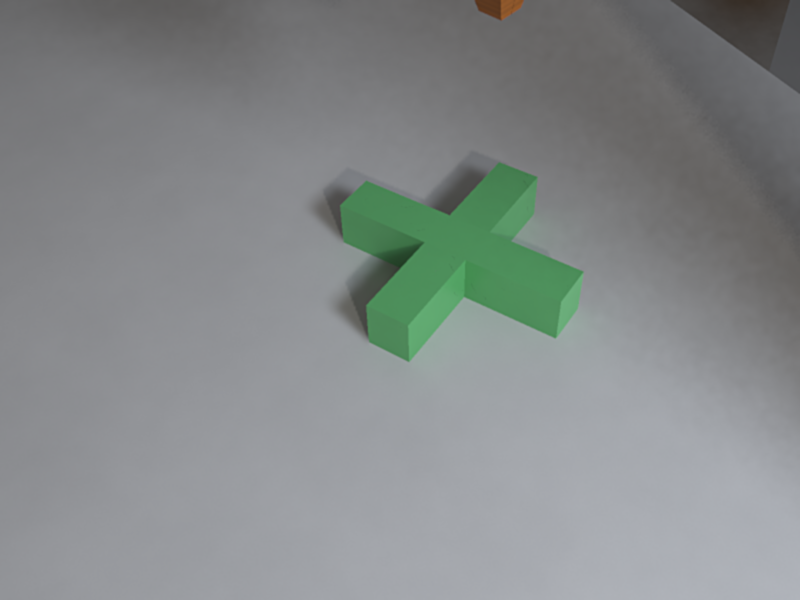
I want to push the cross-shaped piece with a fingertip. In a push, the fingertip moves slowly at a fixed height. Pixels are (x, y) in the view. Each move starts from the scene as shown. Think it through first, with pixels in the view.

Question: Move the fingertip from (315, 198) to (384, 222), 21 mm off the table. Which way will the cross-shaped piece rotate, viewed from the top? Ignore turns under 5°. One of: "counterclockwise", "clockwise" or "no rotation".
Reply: Center of mass: (456, 256)
Looking along the push, its line passes 2 mm right of the center of mass.
That leaves almost no lever to turn it.
Answer: no rotation

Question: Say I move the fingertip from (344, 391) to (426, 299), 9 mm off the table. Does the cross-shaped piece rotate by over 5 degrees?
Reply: Center of mass: (456, 256)
Looking along the push, its line passes 1 mm right of the center of mass.
That leaves almost no lever to turn it.
Answer: No.

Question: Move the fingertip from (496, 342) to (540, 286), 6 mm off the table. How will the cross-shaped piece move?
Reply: Center of mass: (456, 256)
Looking along the push, its line passes 45 mm right of the center of mass.
Pushing on the right turns it counterclockwise.
Answer: It slides, and turns counterclockwise by about 25° (seen from above).

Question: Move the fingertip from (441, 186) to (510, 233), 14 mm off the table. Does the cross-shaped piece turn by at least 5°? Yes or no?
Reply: Center of mass: (456, 256)
Looking along the push, its line passes 33 mm left of the center of mass.
Pushing on the left turns it clockwise.
Answer: Yes

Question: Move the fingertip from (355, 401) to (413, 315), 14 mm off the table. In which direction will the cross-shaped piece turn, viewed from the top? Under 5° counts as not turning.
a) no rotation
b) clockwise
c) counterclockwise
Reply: Center of mass: (456, 256)
Looking along the push, its line passes 2 mm left of the center of mass.
That leaves almost no lever to turn it.
Answer: a
